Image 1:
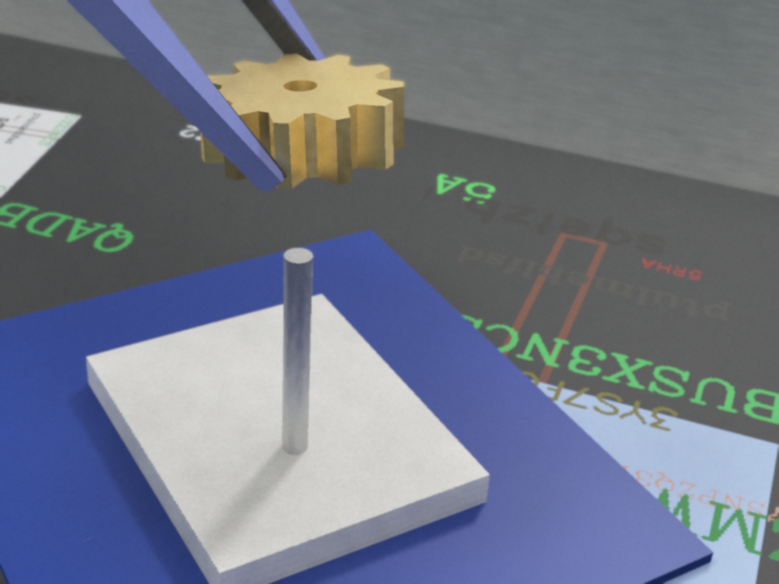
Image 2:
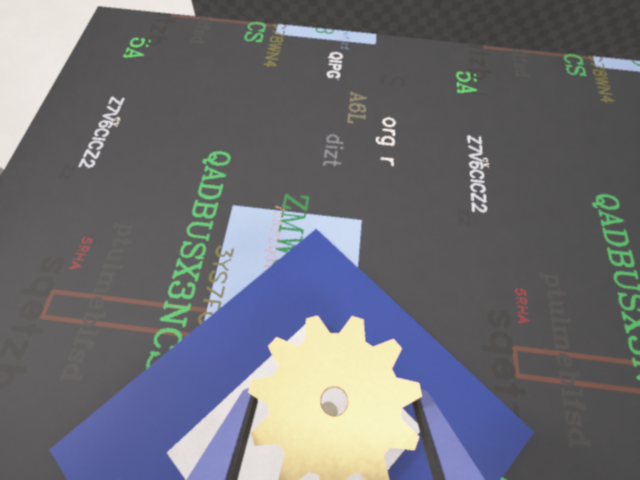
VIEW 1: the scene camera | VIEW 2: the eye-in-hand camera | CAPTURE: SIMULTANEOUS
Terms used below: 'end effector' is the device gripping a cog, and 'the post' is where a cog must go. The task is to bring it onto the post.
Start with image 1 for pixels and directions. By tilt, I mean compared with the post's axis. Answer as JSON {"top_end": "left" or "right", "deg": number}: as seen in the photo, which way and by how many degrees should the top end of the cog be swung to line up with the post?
{"top_end": "right", "deg": 3}

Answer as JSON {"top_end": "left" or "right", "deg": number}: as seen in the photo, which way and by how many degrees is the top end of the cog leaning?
{"top_end": "left", "deg": 3}

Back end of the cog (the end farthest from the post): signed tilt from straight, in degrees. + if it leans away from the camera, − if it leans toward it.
5°

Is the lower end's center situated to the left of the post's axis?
No

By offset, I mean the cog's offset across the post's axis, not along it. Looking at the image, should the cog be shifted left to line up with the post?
Yes
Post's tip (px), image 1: (298, 255)
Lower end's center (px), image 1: (303, 147)
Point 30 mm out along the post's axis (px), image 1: (300, 138)
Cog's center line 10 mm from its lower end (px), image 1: (301, 103)
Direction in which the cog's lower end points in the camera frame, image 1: [0.01, 0.88, 0.48]
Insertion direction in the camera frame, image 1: [-0.06, 0.83, 0.55]
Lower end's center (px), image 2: (334, 401)
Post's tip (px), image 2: (328, 411)
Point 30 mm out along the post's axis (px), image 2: (333, 403)
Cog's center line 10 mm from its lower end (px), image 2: (334, 401)
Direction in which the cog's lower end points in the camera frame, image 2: [0.03, 0.38, 0.92]
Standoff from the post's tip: 28 mm
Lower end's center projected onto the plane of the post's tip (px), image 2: (329, 409)
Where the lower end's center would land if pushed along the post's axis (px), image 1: (301, 256)
